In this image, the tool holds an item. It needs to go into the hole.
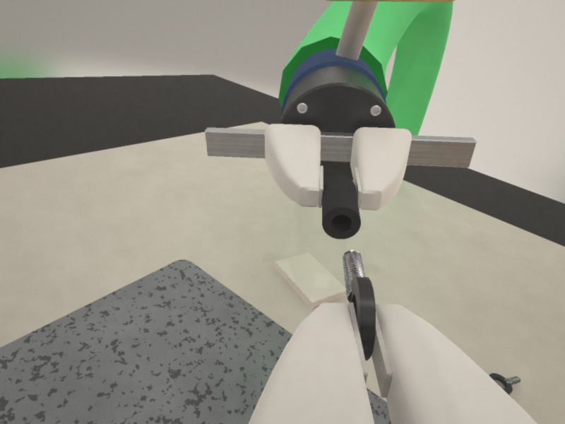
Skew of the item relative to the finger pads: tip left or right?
right
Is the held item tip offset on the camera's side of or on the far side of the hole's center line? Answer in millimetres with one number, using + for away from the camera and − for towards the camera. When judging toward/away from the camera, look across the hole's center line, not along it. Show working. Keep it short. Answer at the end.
Tip at (352, 256), hole at (341, 223)
Gap along the axis ≈ 11.0 mm
Pushed straight in, it lands at (349, 236)
Its miss has a component of 13.5 px away from the camera
Scale that way ≈ 2.47 px/mm
Offset = 13.5 / 2.47 = 5.5 mm
=> 5.5
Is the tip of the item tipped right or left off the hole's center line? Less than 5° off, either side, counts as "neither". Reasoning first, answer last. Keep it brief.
Tip at (352, 256)
30 mm back along its center line: (363, 335)
If it were straight, that would be at (360, 333)
The difference has a component of 2.9 px right
At about 4.18 px/mm, that's 2.9 / 4.18 = 0.7 mm
Its tail end leans asin(0.7 / 30) = 1° that way, so its tip points left
=> neither
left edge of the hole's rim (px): (331, 224)
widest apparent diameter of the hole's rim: 21 px
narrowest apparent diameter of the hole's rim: 17 px
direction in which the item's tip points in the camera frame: [0.07, -0.53, 0.84]
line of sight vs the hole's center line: 33°
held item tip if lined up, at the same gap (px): (342, 243)
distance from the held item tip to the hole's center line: 6.0 mm
